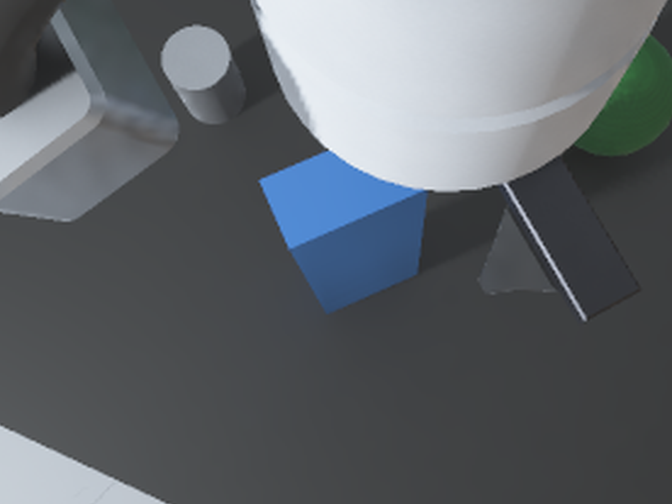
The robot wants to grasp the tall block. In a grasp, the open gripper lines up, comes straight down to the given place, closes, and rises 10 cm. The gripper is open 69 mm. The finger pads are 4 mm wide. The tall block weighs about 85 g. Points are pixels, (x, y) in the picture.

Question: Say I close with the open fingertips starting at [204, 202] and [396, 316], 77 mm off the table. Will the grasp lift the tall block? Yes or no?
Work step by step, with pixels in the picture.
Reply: Way in: clear.
The fingers overlap it by 47 mm from their tips.
They only catch its edge, so the first finger pushes it aside.
Answer: No
